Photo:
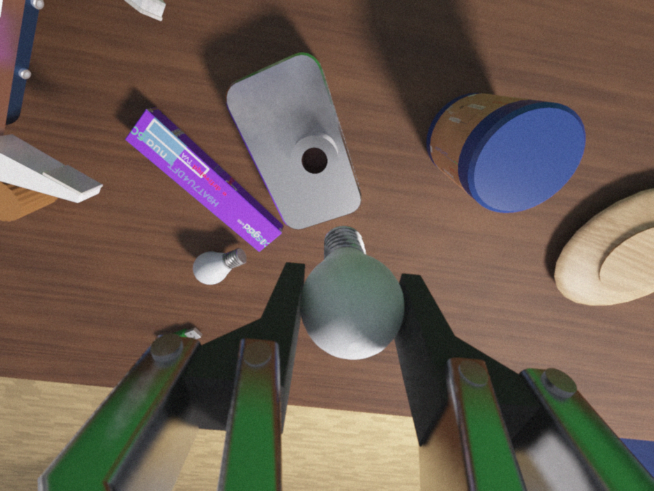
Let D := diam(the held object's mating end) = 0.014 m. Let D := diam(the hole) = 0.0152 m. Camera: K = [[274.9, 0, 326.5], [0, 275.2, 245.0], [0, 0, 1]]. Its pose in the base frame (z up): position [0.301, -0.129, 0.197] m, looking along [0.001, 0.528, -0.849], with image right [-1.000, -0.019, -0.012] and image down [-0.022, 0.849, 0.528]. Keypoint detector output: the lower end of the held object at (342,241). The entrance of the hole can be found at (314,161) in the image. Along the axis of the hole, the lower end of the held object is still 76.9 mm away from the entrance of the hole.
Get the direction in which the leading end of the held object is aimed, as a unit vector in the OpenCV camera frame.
[-0.03, -0.55, 0.83]

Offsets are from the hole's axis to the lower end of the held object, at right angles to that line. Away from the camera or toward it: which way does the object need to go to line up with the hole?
toward

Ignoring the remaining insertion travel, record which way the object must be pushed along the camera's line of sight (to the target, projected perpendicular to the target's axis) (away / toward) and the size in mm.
Toward, 7.4 mm

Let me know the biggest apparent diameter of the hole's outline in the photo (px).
27 px

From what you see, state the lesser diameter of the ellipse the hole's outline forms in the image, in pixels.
26 px

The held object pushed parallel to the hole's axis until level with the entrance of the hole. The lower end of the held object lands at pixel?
(338,174)

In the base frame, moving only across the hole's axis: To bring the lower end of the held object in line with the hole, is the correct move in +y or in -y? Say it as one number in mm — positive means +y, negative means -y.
-7.8

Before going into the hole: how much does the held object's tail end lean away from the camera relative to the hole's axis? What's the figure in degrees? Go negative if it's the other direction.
+2

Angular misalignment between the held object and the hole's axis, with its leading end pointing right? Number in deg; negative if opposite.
-2

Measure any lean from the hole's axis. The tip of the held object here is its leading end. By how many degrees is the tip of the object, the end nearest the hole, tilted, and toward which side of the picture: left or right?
2° to the left

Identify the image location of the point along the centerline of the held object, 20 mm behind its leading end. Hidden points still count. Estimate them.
(347,278)

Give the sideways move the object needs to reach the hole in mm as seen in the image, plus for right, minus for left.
-14.2 mm

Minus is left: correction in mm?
-14.2 mm

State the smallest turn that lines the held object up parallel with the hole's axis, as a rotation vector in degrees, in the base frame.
[2, 2, 0]

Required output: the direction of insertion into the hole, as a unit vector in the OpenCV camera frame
[0.01, -0.53, 0.85]

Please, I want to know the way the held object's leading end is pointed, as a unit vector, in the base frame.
[0.04, -0.03, -1.00]

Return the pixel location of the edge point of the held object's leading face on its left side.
(324,241)
